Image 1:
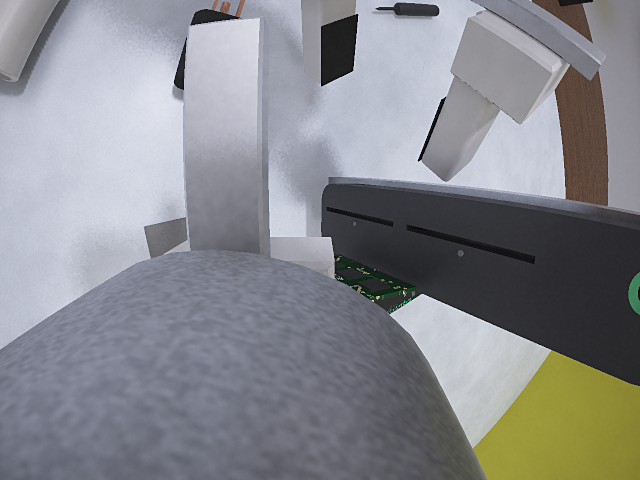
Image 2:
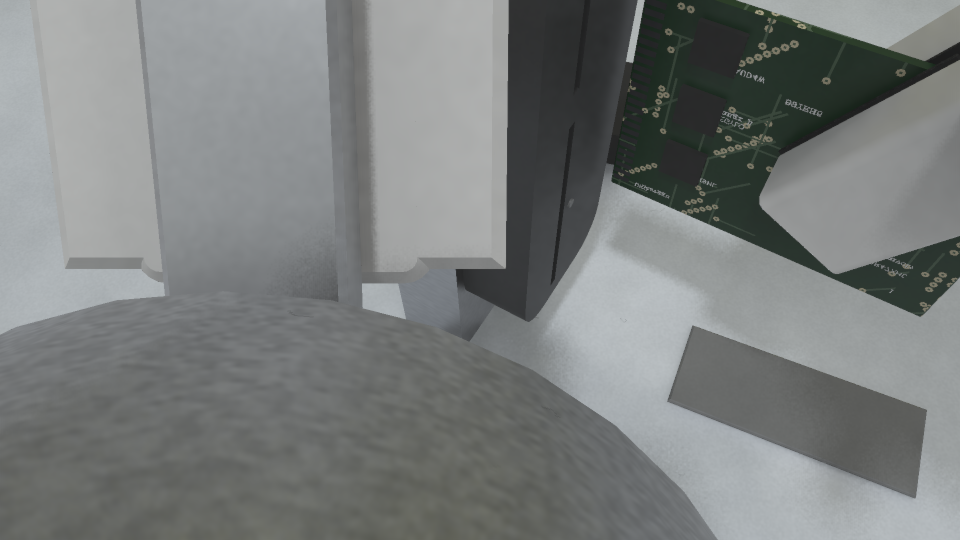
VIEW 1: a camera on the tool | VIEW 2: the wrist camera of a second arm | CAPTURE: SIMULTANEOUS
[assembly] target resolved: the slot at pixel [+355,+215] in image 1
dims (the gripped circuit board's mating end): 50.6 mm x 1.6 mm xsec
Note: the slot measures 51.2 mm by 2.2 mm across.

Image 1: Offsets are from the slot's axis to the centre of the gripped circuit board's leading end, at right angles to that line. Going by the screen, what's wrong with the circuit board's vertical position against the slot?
It's low
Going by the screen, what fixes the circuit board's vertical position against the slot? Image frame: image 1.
Bring it higher
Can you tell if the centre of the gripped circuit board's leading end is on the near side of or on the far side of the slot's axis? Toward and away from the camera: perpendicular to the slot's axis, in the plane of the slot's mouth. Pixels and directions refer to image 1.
Near side
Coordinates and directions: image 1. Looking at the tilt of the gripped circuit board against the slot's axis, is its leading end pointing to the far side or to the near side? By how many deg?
1 deg to the far side
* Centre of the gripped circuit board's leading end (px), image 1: (372, 269)
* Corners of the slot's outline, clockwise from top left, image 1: (326, 206), (393, 221), (393, 226), (326, 210)
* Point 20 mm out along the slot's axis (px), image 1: (315, 218)
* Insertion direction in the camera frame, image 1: [0.87, -0.10, 0.48]
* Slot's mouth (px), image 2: (560, 215)
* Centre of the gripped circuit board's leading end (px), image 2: (628, 93)
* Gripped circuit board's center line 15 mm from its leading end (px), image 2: (701, 121)
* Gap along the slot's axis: 2 mm
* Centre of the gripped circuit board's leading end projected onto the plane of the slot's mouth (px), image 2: (617, 88)
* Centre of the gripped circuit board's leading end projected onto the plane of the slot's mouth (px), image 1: (377, 269)
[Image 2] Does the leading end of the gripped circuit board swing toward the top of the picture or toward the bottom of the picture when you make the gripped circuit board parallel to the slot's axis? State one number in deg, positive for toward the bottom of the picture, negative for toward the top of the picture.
0
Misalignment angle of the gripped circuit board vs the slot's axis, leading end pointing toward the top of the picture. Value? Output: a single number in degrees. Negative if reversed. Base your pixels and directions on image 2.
0
